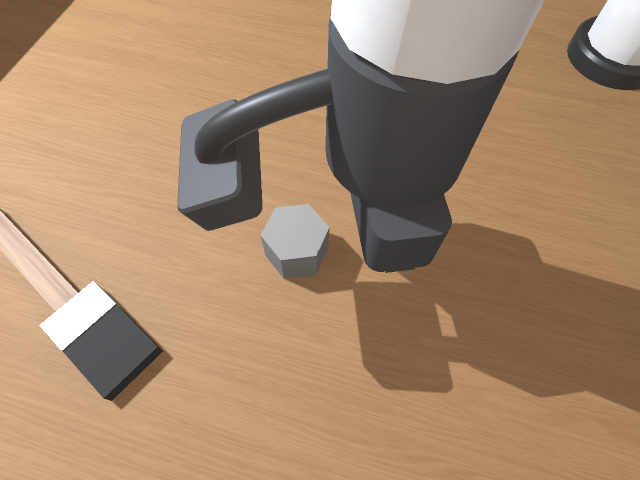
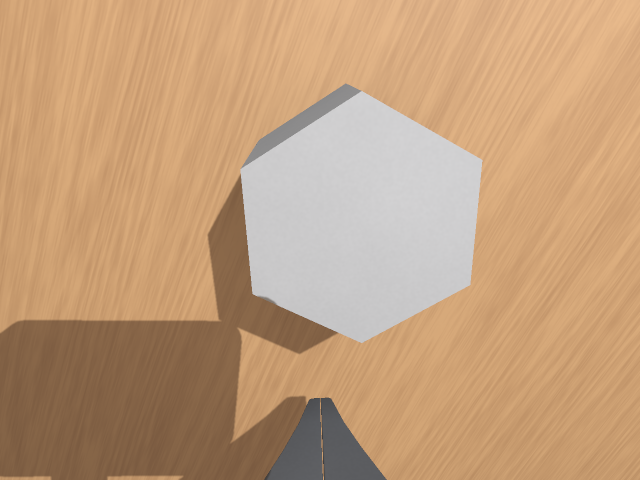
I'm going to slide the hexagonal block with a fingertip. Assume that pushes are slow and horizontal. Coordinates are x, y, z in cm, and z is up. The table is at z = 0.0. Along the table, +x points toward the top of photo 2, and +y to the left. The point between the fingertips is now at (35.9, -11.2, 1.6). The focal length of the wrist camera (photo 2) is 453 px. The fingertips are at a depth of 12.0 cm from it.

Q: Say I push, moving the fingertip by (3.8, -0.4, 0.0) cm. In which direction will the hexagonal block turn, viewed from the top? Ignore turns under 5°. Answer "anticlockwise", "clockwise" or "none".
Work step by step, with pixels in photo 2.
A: The push goes from (320, 403) to (339, 270).
In photo 2, it goes mostly up.
The center of mass is at (353, 204).
The push's line passes through the center of mass.
Pushing up, through the center of mass, slides it with almost no turn.
Answer: none

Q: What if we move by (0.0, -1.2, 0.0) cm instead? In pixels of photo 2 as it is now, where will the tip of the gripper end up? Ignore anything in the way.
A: (365, 402)

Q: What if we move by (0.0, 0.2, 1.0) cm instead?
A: (313, 431)

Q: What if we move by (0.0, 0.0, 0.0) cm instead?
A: (320, 404)

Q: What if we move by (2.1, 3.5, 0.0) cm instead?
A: (176, 337)
